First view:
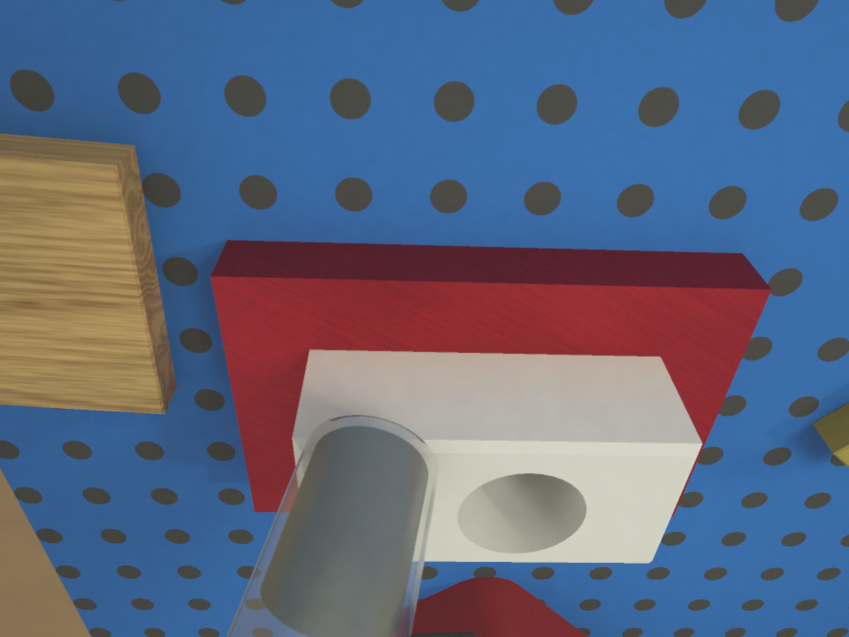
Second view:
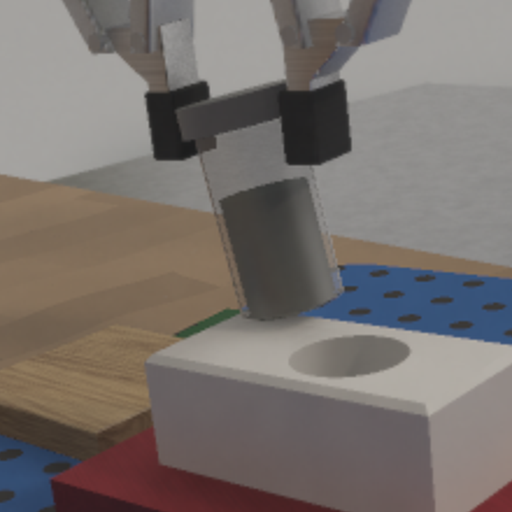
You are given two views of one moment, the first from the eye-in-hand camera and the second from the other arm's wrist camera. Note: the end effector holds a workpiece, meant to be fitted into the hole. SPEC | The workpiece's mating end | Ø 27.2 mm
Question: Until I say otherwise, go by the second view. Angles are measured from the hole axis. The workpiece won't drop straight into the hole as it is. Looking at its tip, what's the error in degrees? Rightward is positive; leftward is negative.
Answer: +8°
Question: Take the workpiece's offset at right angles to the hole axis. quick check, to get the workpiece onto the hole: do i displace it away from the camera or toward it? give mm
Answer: toward the camera, 36.3 mm
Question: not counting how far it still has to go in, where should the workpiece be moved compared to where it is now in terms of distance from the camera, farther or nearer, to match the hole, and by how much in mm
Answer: nearer, 36.3 mm
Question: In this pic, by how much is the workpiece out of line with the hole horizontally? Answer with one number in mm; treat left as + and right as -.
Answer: +12.4 mm
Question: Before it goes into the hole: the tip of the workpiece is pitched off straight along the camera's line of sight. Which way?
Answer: Toward the lens
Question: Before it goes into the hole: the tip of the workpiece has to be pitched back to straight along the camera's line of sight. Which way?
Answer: Away from the lens
